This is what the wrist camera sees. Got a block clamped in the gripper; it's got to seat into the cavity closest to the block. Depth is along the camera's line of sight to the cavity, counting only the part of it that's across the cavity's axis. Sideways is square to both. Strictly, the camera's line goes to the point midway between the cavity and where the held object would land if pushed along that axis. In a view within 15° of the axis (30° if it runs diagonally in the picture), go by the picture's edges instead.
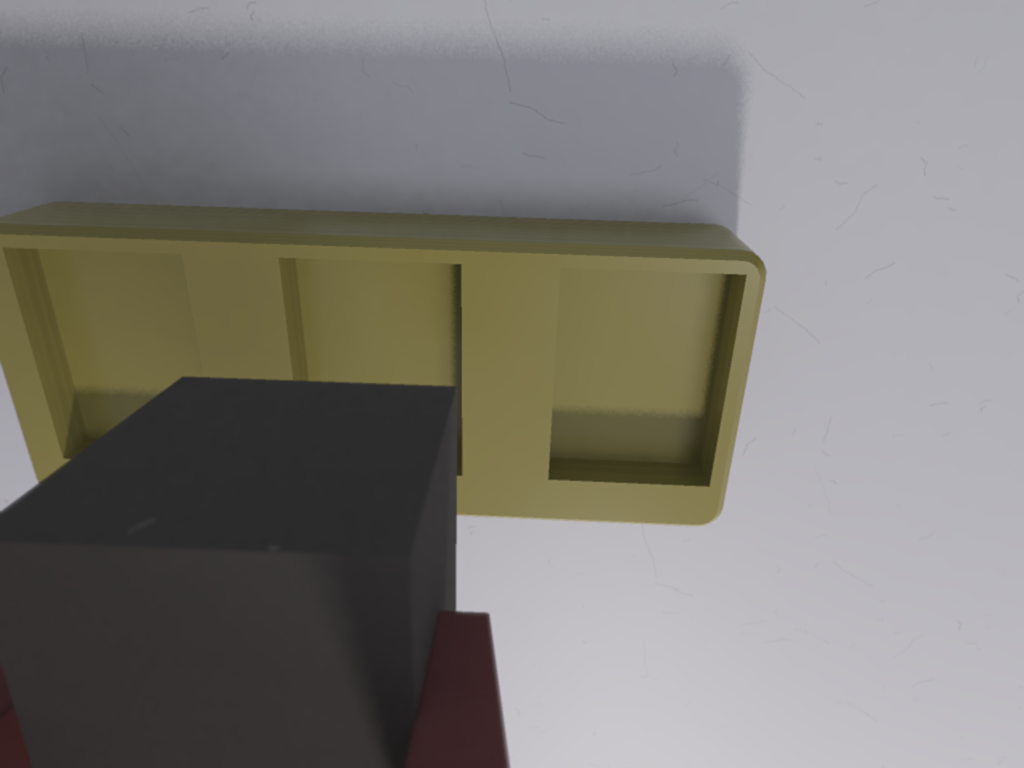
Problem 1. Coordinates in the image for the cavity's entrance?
(376, 374)

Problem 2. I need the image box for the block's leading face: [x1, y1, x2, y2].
[182, 376, 456, 683]

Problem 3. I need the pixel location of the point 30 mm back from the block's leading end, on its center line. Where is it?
(258, 700)

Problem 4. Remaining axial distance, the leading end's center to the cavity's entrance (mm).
68 mm

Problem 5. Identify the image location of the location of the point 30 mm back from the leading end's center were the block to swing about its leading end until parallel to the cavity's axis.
(257, 714)

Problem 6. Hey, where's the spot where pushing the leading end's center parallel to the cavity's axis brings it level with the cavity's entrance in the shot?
(409, 362)

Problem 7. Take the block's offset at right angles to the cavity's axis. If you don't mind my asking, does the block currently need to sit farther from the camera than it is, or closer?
farther

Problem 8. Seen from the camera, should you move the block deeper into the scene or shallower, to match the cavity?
Deeper

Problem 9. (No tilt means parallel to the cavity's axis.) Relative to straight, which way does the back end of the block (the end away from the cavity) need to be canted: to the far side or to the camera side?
Far side

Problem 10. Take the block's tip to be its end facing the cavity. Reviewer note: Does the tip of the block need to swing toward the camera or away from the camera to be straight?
The tip needs to swing 4° toward the camera.

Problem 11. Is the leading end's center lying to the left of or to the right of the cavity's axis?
right
